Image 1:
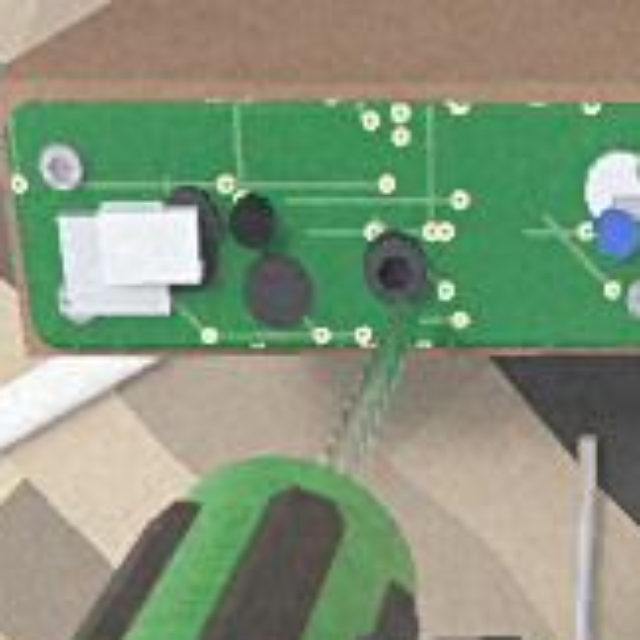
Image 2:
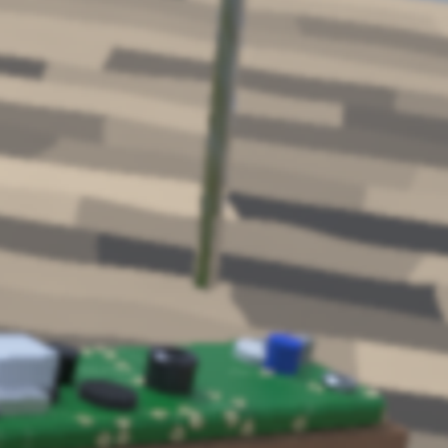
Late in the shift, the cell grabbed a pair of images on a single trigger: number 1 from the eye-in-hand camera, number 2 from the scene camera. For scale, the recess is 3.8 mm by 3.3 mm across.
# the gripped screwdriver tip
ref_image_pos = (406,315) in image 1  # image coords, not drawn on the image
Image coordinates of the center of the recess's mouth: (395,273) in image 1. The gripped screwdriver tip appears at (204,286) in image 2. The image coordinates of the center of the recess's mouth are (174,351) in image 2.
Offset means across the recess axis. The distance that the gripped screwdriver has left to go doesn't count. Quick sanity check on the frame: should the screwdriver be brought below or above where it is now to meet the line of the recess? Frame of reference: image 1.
Above
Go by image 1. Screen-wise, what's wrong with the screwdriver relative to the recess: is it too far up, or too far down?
It's too far down on the screen.
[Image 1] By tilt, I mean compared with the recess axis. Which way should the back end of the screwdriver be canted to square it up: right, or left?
It should be canted right.
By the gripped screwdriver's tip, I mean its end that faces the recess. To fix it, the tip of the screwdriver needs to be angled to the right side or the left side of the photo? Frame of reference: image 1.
It needs to be angled to the left side.
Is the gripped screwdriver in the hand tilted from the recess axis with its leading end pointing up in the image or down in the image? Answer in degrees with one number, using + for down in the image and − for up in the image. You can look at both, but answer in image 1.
0
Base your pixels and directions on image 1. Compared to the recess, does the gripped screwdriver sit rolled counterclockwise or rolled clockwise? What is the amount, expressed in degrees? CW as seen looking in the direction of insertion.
Can't tell exactly from this view: somewhere between 15° clockwise and 16° counterclockwise. I'd look again from closer, or from another side.
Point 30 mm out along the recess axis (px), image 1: (401,359)
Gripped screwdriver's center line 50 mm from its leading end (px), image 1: (328,493)
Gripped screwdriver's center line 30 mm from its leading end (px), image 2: (227,54)
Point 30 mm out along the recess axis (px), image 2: (223,119)
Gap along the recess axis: 9.1 mm
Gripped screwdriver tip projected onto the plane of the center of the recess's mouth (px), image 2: (189,356)
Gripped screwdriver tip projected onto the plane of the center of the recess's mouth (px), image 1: (404,291)
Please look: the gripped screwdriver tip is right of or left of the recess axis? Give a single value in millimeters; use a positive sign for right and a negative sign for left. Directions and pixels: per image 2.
+1.9
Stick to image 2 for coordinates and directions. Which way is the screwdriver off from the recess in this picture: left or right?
right
